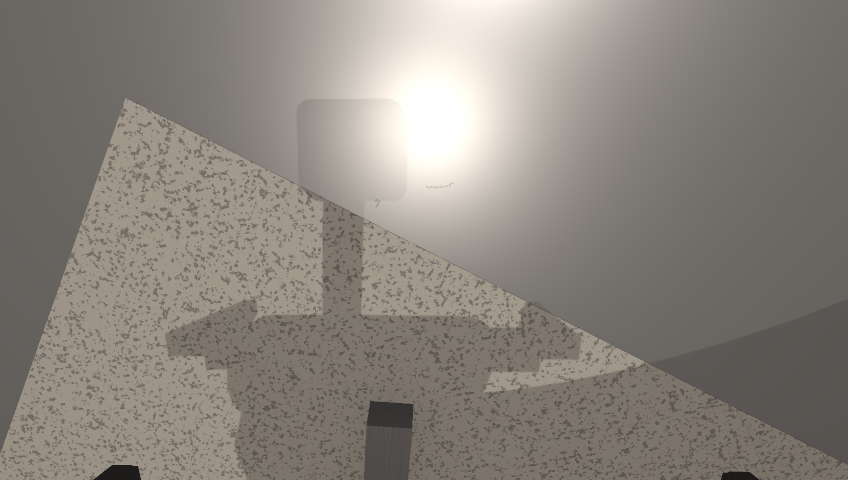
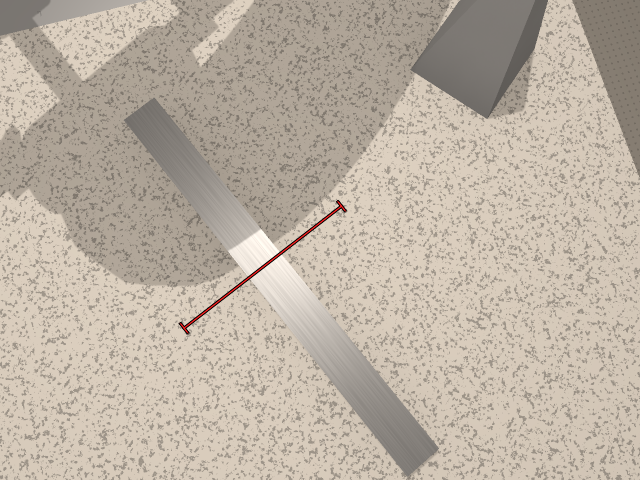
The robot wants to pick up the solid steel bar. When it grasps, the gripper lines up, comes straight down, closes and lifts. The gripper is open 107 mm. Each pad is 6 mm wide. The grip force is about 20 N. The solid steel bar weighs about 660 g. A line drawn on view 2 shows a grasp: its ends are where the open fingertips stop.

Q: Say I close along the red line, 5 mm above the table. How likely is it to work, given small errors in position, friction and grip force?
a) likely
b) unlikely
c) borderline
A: a
